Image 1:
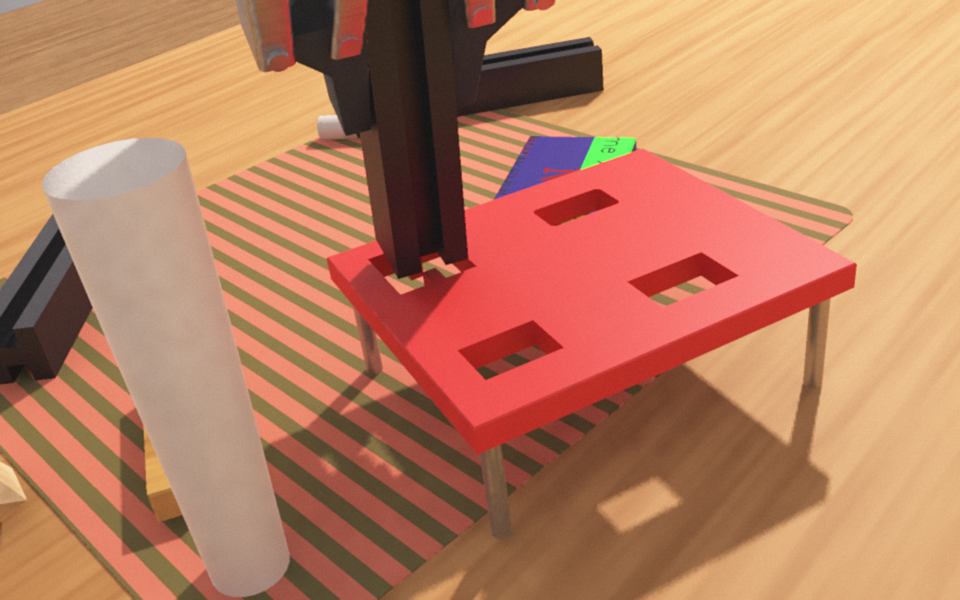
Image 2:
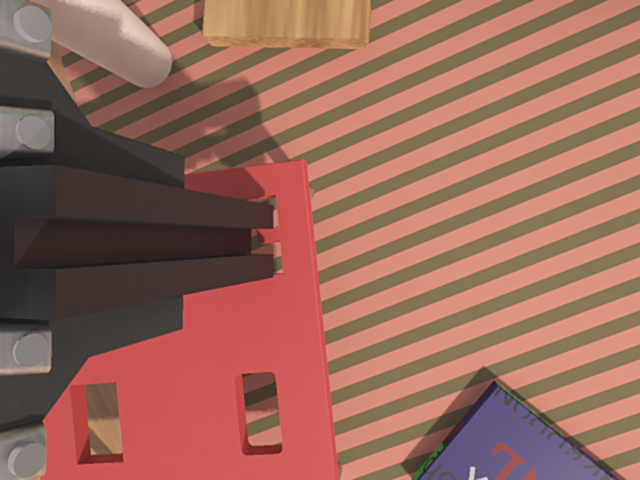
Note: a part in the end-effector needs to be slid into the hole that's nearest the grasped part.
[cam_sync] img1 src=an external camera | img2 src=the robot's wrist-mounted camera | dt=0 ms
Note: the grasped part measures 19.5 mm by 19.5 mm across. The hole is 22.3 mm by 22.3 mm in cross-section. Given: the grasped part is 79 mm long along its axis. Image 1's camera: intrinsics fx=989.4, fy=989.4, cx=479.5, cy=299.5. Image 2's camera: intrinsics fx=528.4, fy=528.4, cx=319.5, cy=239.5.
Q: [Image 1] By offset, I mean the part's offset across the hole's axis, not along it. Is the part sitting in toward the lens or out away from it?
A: out

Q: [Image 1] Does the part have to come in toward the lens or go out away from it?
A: in

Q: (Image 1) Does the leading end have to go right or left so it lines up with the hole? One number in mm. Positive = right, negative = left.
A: -0.6

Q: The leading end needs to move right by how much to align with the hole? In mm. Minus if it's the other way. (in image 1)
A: -0.6

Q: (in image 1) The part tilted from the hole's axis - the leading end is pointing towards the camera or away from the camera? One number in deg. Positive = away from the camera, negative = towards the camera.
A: 7

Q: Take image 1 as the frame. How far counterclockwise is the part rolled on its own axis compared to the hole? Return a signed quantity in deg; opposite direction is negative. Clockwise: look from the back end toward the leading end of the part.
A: -6

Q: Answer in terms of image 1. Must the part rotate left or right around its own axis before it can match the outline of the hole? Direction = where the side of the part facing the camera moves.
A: Right
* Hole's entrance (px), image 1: (421, 262)
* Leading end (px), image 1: (421, 248)
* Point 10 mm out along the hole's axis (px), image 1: (415, 230)
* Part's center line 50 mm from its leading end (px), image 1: (401, 78)
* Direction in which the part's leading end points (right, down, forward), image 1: [0.06, 0.77, 0.63]
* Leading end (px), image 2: (240, 241)
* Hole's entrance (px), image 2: (240, 238)
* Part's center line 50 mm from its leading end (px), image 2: (129, 241)
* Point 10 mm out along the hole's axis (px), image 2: (230, 237)
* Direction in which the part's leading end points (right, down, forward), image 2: [0.26, 0.00, 0.97]
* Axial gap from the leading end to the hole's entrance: 3.6 mm
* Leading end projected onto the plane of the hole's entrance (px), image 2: (243, 241)
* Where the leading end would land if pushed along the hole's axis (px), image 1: (423, 260)

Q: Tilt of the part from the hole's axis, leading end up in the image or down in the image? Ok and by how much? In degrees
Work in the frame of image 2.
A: Up, 1°

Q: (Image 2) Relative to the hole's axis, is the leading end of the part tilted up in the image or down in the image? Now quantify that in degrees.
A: Up, 1°
